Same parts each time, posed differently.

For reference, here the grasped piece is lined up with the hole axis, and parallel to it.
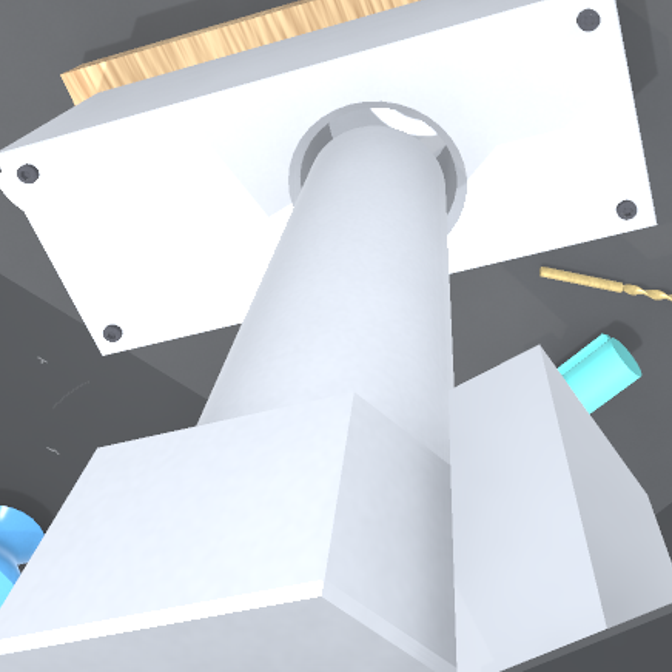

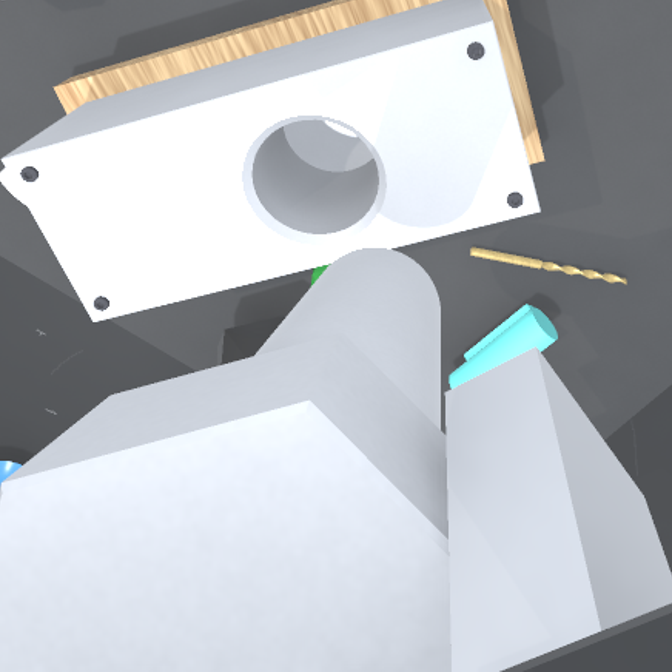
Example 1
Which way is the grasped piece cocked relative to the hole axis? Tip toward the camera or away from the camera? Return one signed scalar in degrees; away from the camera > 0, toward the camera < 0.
21

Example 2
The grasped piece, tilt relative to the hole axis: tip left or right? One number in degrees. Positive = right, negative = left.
7

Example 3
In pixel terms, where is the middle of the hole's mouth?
(314, 182)

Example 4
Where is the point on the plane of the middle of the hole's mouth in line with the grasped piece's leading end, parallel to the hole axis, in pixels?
(384, 228)

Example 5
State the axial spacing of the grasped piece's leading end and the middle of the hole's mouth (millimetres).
34.1 mm

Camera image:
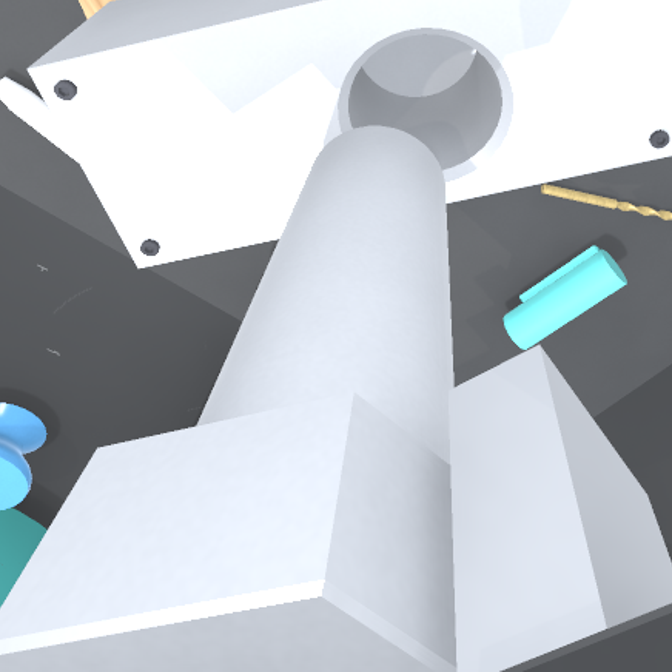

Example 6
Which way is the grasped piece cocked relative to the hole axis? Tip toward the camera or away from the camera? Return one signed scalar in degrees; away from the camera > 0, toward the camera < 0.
9

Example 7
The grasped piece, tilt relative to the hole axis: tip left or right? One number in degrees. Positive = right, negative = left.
4

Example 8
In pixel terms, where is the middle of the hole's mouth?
(426, 111)

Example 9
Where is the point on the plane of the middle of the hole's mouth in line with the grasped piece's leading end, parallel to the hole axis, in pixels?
(377, 163)

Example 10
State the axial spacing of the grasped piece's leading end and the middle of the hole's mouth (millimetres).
10.1 mm

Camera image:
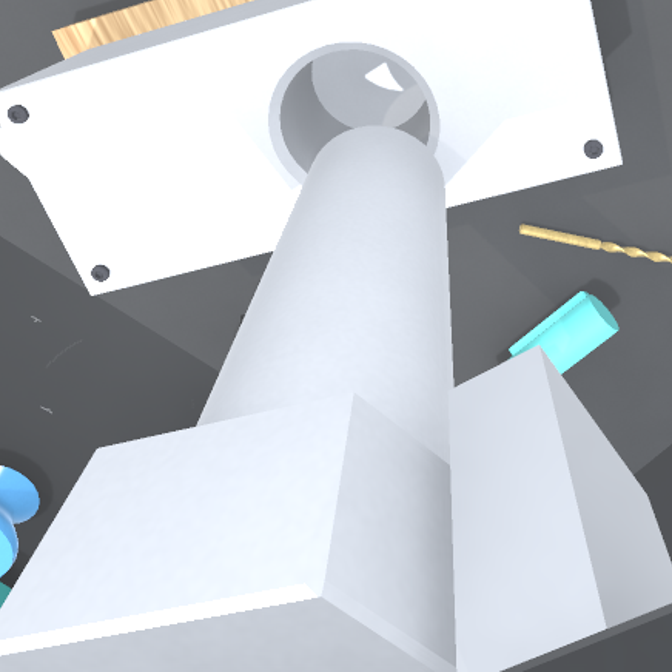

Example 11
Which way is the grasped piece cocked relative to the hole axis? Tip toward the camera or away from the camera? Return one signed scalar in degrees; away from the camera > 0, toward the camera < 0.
0

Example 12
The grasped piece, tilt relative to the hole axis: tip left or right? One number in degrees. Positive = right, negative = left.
0

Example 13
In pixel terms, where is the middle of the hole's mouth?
(353, 126)

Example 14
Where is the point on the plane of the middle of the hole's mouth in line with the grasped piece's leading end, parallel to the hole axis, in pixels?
(380, 168)

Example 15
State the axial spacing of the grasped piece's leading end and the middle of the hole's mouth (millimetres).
10.6 mm

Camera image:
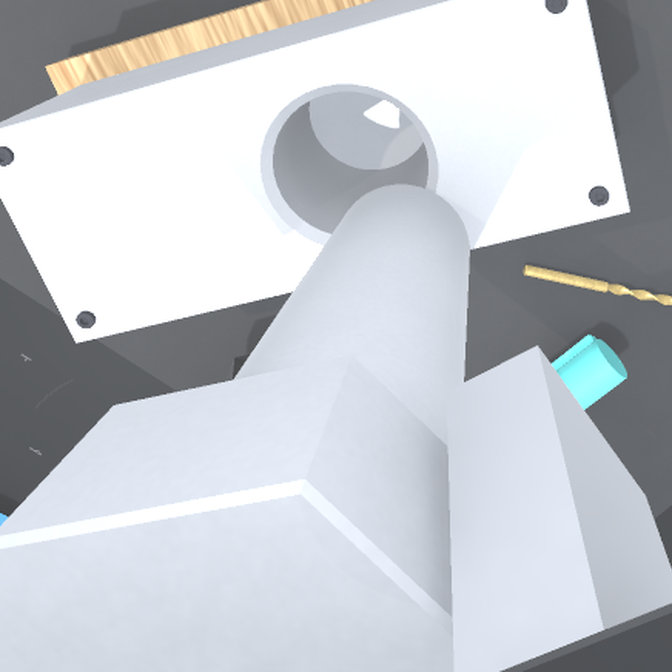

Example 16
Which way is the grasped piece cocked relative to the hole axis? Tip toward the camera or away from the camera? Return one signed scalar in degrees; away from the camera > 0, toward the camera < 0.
7

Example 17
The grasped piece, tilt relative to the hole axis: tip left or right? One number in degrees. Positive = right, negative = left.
5

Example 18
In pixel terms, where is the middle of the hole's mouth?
(349, 170)

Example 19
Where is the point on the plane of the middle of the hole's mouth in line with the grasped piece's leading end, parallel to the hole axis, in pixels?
(403, 241)

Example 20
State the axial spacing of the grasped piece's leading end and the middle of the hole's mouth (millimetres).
3.2 mm

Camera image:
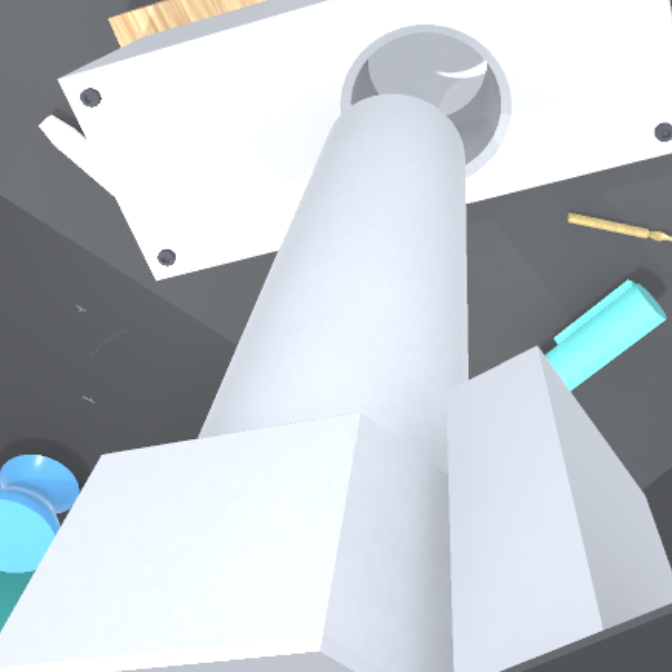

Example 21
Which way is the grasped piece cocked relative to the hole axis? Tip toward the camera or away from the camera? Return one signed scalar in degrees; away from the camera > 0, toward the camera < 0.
-5

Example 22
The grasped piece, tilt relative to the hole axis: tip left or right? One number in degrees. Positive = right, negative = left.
2

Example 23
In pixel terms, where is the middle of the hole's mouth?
(425, 109)

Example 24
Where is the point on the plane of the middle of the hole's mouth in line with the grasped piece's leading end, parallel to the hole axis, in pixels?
(398, 135)

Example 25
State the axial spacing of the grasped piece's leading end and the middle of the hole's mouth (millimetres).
12.7 mm

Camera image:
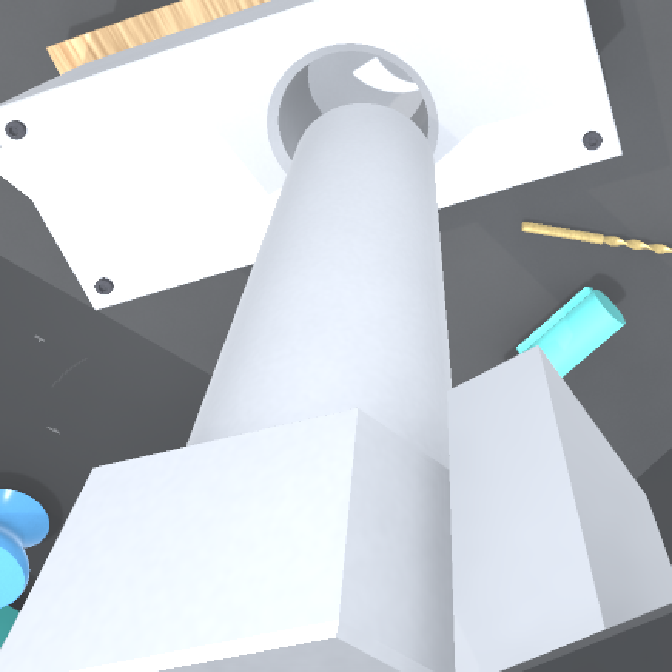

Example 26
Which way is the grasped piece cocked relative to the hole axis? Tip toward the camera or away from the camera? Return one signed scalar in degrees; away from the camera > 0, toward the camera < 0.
-4

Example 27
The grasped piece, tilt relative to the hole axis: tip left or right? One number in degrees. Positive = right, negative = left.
-2

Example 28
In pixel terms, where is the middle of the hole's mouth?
(352, 127)

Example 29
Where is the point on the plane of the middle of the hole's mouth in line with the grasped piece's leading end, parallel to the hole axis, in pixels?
(368, 147)

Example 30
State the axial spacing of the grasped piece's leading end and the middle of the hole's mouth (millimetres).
10.9 mm

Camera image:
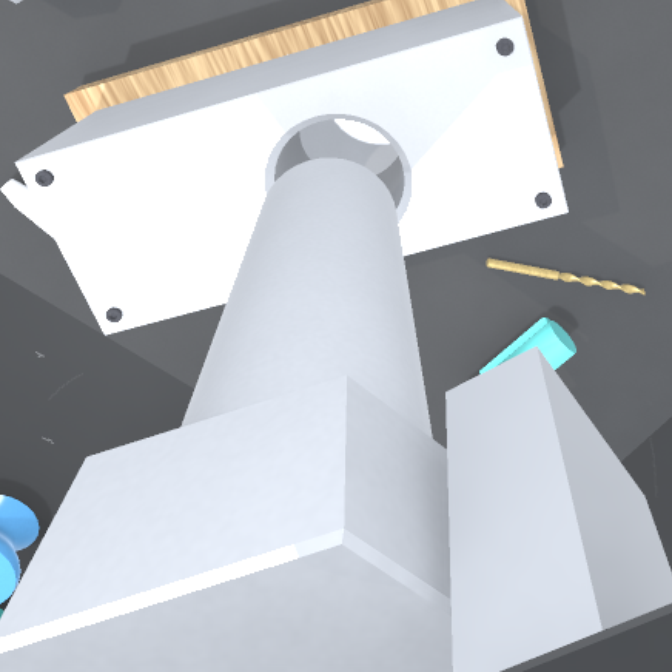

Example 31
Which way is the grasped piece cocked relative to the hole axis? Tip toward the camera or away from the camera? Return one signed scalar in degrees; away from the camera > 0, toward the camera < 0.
4

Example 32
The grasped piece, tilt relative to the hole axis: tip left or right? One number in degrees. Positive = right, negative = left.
-3

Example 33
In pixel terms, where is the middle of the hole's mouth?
(338, 184)

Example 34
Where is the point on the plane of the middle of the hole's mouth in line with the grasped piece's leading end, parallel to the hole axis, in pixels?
(342, 170)

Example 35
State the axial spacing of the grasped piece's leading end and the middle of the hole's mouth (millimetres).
27.2 mm
